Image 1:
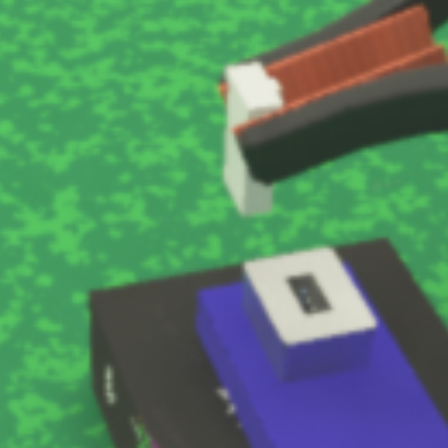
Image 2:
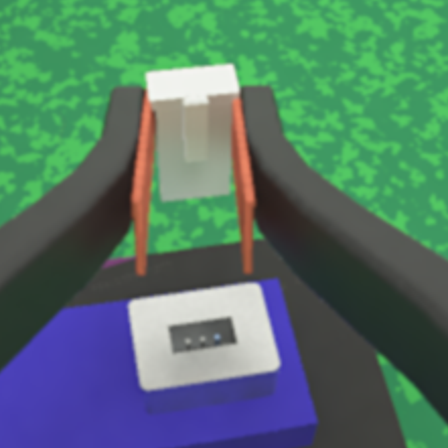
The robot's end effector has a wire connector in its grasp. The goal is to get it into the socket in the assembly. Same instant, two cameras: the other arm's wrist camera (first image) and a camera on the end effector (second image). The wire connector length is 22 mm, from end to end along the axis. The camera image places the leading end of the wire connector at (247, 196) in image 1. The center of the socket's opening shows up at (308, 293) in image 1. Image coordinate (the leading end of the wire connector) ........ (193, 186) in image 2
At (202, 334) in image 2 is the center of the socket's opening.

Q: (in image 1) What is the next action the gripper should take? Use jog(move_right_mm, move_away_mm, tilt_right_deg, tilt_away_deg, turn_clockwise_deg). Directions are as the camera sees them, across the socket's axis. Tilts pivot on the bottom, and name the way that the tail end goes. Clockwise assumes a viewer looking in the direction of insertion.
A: jog(12.0, 4.0, 0, 0, -2)

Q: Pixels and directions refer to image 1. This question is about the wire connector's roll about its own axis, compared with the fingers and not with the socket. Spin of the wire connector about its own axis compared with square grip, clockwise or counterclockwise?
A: counterclockwise

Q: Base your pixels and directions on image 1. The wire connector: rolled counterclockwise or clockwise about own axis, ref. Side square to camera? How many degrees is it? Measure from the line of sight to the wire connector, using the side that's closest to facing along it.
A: counterclockwise, 20°
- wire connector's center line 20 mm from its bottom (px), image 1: (253, 95)
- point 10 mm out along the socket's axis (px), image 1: (313, 250)
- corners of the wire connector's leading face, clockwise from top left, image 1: (224, 181), (252, 176), (271, 213), (242, 217)
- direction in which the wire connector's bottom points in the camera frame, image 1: [-0.05, 0.74, 0.67]
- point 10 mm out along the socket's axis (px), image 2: (201, 303)
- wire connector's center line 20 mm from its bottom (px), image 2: (192, 92)
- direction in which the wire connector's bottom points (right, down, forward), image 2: [-0.05, 0.66, 0.75]
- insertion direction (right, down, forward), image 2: [-0.05, 0.66, 0.75]
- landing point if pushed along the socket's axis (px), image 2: (195, 272)
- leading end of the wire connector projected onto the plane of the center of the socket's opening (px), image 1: (240, 302)
